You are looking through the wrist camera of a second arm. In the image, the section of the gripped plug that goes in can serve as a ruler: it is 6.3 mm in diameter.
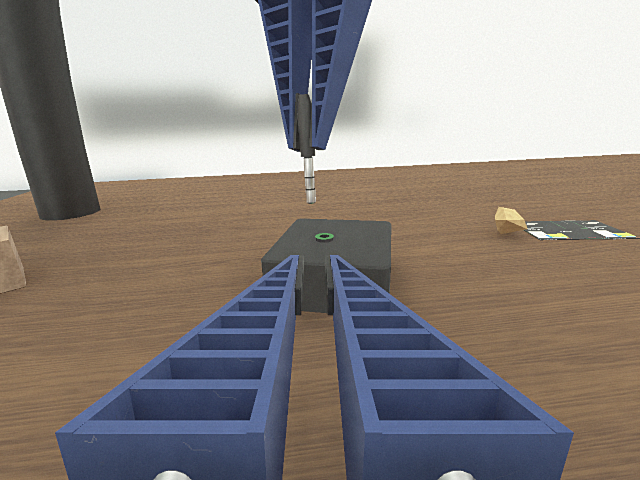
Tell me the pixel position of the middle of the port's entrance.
x=324, y=236
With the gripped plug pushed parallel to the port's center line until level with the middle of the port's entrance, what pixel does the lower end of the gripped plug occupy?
x=312, y=235
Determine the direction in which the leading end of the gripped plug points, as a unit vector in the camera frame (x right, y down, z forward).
[0.07, 0.95, 0.31]
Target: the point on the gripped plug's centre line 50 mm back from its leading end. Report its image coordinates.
x=305, y=122
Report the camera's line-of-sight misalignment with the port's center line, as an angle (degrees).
70°
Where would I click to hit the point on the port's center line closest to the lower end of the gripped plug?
x=323, y=203
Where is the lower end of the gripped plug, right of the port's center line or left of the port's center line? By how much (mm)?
left, 8 mm
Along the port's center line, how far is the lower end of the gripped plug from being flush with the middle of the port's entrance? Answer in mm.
23 mm
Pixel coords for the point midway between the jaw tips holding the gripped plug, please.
x=306, y=149
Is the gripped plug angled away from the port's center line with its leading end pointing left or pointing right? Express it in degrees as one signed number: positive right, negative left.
2
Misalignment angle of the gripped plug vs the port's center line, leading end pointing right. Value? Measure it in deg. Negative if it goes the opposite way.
2
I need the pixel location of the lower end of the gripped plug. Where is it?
x=311, y=203
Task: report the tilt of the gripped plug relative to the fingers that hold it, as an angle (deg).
16°
